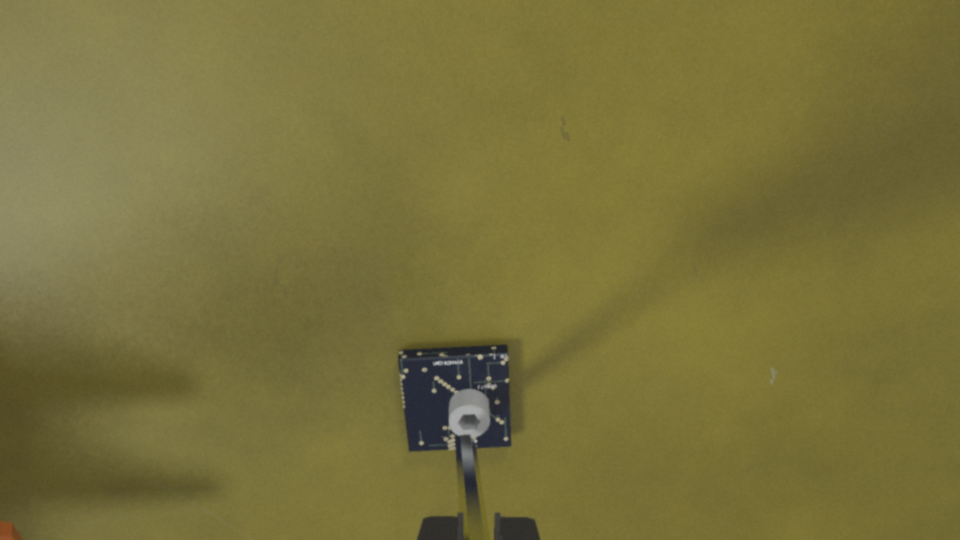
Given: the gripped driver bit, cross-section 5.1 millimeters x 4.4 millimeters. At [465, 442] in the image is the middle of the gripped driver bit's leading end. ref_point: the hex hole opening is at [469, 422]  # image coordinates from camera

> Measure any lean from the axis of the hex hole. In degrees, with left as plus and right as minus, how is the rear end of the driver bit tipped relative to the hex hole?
-2.0°

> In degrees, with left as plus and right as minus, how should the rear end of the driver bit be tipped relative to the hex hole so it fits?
+2.0°

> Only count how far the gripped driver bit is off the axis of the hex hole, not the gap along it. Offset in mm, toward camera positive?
-3.2 mm

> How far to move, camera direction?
3.2 mm toward the camera.

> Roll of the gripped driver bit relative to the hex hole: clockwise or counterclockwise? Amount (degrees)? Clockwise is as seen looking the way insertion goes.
Clockwise, 3.1°

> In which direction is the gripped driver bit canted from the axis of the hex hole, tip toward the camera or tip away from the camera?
Away

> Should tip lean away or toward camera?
toward

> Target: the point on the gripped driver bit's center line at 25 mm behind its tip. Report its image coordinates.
[469, 479]

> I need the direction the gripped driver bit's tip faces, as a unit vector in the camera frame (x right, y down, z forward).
[-0.05, -0.06, 1.00]

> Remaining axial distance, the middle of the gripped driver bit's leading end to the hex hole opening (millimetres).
4.0 mm

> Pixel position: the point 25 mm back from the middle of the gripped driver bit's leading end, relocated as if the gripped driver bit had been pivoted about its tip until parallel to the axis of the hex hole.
[465, 519]

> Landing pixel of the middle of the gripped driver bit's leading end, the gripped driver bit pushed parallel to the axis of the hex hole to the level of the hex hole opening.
[465, 432]
